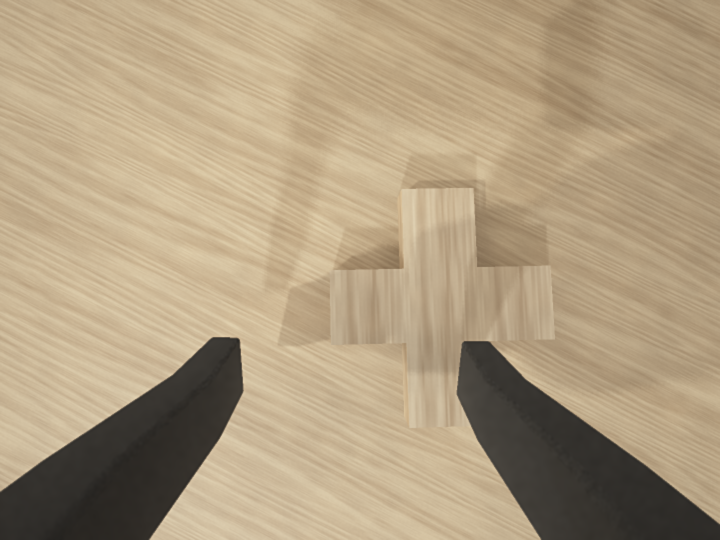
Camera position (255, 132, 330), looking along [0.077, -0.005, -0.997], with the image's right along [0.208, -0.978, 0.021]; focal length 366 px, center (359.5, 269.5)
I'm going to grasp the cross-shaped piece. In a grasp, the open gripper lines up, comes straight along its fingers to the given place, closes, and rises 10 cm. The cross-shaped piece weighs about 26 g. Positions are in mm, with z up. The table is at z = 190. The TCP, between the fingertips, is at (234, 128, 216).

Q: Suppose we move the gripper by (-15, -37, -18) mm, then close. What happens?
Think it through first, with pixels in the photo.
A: Open fingertips: (349, 422) and (536, 424)
Their height above the table: 8 mm
Way in: clear.
The fingers overlap it by 4 mm from their tips.
Width at the pads: 25 mm
Once gripped, the pads press on it head-on.
Weight: about 26 g
Center of mass: (438, 304)
The pads can hold that.
Answer: It's held firmly, and lifts cleanly.

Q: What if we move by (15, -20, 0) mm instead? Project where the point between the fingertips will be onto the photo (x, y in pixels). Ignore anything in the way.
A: (425, 332)

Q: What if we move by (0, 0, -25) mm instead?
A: (351, 354)

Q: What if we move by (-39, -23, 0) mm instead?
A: (399, 515)
